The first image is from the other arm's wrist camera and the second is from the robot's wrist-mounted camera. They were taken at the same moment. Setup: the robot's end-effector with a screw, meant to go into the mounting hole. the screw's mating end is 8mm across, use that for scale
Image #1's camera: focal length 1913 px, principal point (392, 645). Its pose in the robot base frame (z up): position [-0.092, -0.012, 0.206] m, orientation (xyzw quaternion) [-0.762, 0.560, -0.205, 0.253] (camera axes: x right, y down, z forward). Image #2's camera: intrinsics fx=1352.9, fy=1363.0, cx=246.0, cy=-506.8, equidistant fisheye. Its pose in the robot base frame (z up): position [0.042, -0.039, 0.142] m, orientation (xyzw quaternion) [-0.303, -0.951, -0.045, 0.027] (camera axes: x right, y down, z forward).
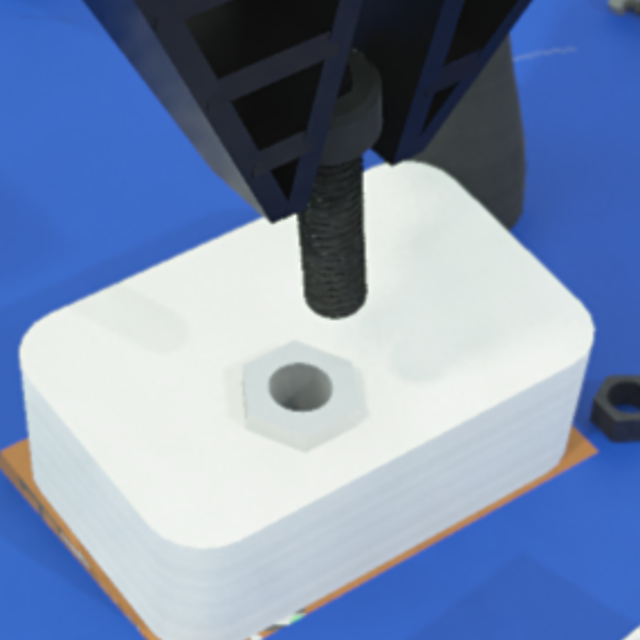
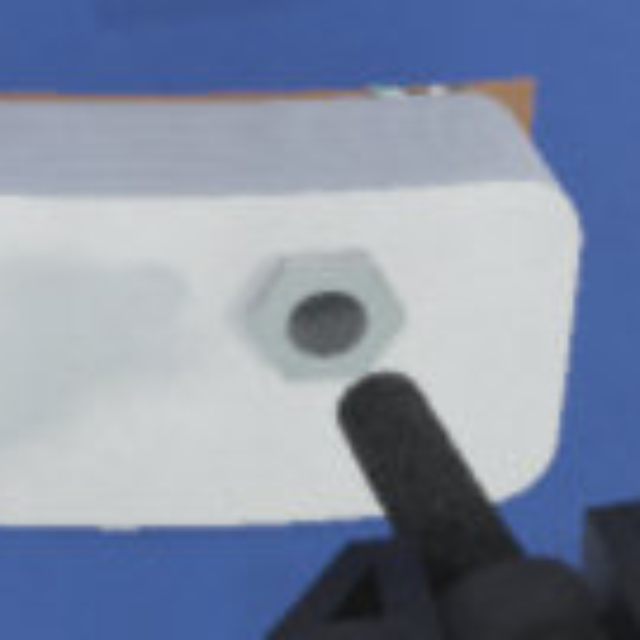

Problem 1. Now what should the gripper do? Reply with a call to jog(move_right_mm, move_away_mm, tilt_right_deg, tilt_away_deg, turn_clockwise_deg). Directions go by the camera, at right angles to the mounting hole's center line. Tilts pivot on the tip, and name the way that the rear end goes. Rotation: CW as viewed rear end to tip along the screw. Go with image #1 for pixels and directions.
jog(-3.5, 5.9, 6, 6, 0)
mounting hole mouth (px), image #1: (300, 387)
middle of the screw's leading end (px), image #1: (335, 295)
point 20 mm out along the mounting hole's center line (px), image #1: (308, 280)
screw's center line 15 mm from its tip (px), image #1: (330, 212)
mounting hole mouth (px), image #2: (327, 324)
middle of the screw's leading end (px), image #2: (377, 404)
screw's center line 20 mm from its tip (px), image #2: (456, 541)
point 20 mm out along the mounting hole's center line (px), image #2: (356, 437)
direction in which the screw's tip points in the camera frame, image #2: [-0.22, 0.04, 0.98]
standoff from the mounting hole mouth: 0.0239 m
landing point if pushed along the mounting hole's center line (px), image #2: (338, 271)
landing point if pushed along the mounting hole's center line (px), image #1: (324, 423)
